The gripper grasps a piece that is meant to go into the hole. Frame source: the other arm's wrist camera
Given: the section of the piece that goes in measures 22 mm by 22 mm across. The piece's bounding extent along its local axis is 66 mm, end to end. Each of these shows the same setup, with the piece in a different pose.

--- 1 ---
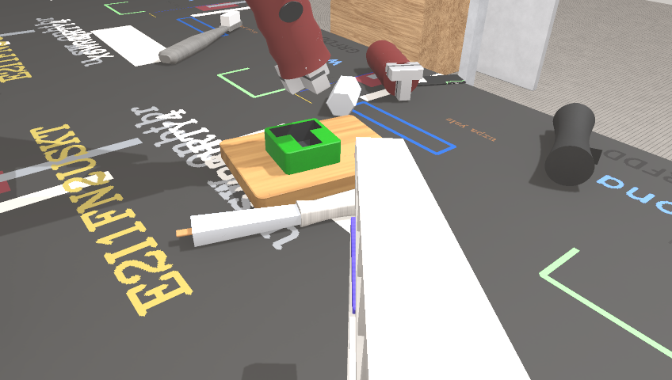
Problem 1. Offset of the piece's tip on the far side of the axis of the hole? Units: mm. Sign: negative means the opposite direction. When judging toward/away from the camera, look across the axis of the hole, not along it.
+3.7
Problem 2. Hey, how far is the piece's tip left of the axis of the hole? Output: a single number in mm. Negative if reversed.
-6.3
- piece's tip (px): [314, 85]
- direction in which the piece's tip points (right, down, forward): [0.35, 0.75, 0.56]

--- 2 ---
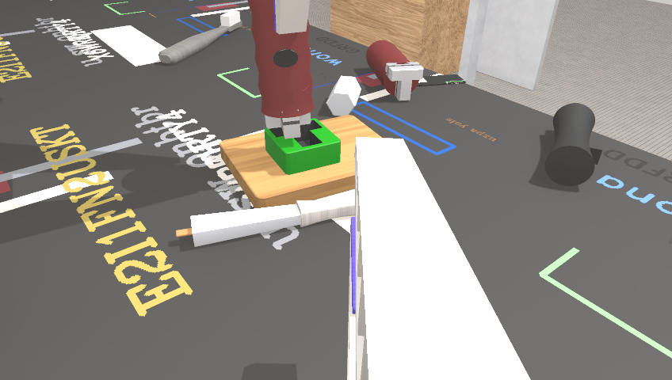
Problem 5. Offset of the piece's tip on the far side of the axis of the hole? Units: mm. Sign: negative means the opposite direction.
-2.4
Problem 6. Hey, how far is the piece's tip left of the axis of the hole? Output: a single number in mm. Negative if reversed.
+5.8
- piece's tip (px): [289, 129]
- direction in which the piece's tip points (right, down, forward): [0.04, 0.85, 0.52]

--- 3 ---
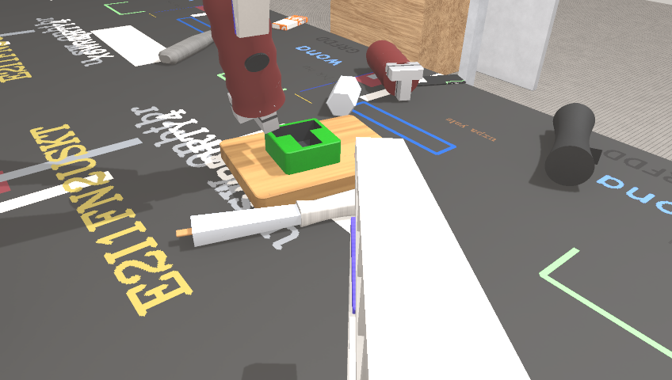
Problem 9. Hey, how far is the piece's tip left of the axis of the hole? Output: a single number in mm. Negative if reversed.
+18.5
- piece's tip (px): [263, 119]
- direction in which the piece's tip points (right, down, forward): [0.08, 0.68, 0.73]

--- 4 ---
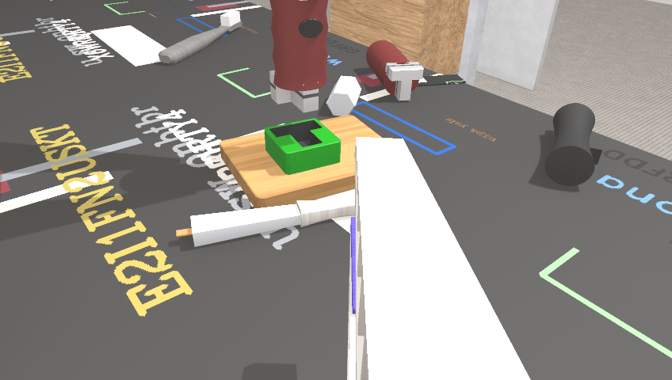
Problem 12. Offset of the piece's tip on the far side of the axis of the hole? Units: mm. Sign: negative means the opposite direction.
0.0
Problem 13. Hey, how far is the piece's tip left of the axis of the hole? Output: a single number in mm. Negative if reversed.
0.0
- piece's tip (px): [301, 103]
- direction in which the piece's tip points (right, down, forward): [-0.02, 0.84, 0.55]
